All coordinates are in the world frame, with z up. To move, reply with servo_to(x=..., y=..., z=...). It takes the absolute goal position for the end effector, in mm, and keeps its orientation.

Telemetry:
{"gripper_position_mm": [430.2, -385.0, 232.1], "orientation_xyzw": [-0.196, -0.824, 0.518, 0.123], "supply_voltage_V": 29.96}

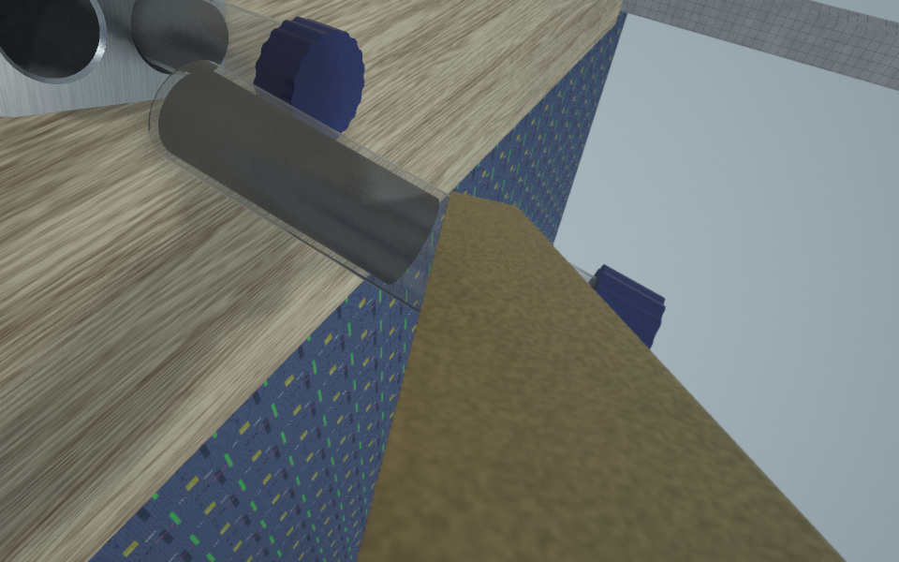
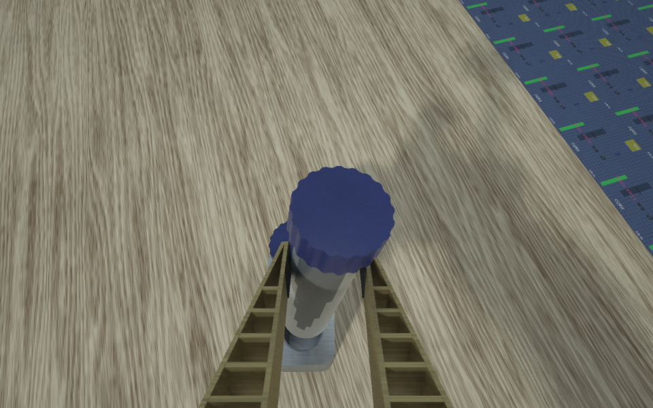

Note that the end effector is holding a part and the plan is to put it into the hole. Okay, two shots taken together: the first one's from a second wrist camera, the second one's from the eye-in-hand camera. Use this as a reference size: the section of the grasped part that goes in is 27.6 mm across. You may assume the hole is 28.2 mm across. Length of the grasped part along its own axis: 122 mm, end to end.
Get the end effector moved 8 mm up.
servo_to(x=430.2, y=-385.0, z=240.1)
